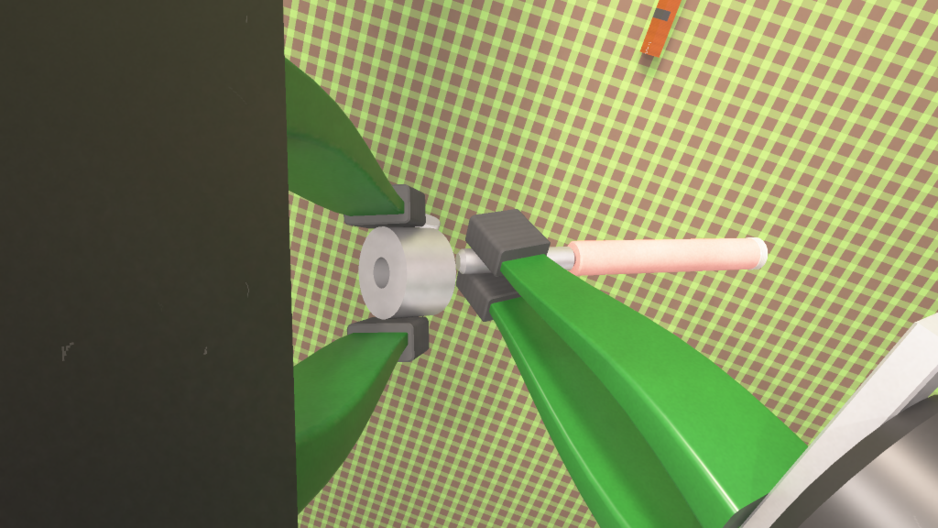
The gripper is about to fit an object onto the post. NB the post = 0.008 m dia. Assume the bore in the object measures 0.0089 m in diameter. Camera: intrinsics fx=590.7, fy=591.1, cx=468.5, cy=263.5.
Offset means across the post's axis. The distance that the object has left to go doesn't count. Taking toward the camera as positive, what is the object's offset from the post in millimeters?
2.6 mm

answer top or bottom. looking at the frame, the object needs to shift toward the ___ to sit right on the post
top

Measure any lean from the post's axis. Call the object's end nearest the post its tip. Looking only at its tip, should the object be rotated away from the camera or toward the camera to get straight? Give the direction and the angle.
Toward the camera, 20°

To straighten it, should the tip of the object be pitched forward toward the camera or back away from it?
The tip should be pitched forward toward the camera.

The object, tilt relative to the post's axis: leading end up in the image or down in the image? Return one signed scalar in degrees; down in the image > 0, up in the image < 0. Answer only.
0

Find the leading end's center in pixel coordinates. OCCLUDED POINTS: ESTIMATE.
[429, 271]

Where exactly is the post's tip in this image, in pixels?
[457, 261]

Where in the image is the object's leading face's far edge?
[405, 271]

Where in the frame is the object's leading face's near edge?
[456, 271]

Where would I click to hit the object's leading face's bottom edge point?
[430, 315]

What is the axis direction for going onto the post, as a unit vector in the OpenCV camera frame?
[0.95, -0.03, 0.32]

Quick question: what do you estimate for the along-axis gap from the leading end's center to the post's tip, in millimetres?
9.8

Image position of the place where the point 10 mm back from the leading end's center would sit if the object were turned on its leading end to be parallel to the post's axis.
[397, 272]

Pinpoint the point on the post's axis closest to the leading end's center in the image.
[427, 262]

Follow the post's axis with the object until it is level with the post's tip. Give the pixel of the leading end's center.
[460, 270]
